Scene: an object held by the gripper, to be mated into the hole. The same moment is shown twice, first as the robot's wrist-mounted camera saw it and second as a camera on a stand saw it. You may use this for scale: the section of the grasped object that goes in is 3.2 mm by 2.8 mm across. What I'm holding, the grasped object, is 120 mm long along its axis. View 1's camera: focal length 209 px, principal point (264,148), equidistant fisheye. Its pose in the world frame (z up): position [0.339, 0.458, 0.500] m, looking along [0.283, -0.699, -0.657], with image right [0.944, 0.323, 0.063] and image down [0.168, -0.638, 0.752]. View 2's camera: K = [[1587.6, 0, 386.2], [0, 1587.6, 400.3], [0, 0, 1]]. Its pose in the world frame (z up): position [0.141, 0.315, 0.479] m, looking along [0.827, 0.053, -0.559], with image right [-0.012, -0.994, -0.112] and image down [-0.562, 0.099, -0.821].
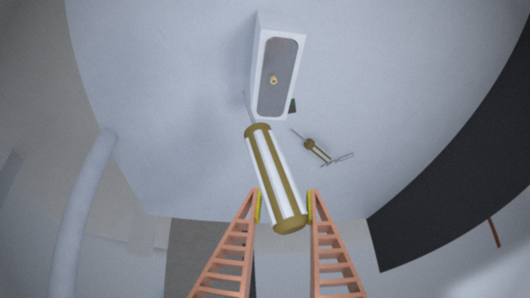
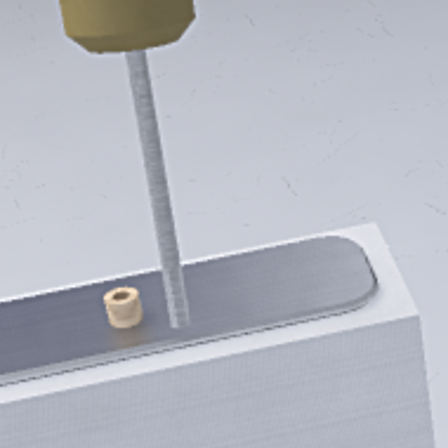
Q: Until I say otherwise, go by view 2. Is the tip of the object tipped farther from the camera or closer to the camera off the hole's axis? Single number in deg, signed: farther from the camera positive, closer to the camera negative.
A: -13
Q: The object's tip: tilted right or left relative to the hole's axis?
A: Left
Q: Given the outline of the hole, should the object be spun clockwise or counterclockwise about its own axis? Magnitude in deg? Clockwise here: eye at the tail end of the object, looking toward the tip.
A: Hard to tell from this view: probably between 23° clockwise and 33° counterclockwise. A closer look or another angle would help.
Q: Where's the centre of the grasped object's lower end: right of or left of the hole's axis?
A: Right
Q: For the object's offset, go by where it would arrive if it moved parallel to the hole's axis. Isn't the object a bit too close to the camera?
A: Yes
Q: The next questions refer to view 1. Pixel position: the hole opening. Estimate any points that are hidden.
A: (273,81)
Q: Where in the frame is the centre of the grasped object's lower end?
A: (242,92)
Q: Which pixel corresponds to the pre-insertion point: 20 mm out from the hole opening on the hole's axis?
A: (276,93)
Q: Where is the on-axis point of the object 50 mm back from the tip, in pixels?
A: (258,134)
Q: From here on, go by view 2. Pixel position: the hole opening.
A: (121,295)
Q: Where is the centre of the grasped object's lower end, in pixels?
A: (181,326)
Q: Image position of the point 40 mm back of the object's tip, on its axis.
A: (140,80)
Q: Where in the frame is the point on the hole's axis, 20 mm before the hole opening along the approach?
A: (97,195)
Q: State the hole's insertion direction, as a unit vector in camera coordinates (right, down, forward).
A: [0.11, 0.82, 0.56]
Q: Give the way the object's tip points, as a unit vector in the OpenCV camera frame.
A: [0.11, 0.93, 0.35]
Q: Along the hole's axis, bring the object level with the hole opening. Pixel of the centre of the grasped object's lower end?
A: (188,359)
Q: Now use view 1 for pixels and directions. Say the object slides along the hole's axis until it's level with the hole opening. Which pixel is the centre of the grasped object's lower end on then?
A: (242,88)
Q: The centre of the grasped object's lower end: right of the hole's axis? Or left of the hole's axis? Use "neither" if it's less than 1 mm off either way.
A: Left
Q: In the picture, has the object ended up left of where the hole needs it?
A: Yes
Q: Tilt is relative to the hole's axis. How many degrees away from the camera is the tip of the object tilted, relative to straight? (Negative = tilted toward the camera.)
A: -5°
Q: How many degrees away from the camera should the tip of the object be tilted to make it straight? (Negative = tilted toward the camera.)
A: 5°
